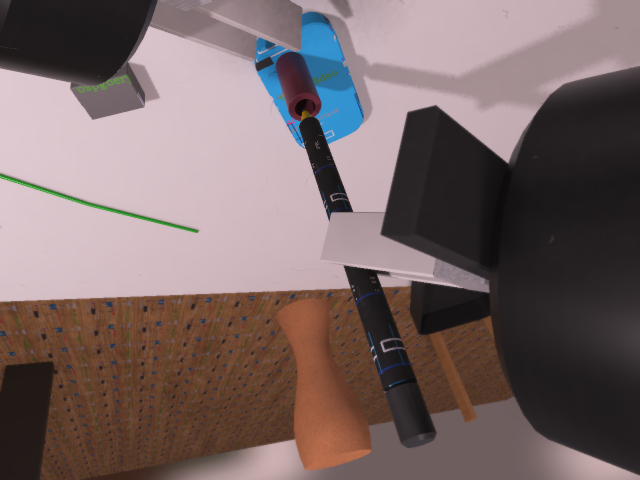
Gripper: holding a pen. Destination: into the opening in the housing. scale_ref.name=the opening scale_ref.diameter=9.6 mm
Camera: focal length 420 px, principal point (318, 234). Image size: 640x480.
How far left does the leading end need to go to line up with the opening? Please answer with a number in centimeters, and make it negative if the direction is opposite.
-0.1

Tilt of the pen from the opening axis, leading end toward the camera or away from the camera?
away

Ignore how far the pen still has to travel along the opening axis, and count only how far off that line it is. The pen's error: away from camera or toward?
Toward the camera.

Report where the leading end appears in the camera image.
(303, 109)

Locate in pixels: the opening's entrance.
(305, 107)

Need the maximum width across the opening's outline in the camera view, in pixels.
21

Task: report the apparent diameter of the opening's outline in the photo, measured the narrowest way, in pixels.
17

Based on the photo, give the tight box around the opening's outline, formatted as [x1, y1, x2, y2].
[294, 98, 315, 116]

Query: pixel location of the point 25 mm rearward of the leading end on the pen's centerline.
(315, 144)

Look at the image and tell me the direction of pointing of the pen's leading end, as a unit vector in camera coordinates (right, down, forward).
[-0.22, -0.76, 0.61]

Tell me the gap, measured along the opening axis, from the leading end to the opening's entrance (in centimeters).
0.2

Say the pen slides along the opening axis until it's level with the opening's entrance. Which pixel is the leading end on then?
(302, 106)
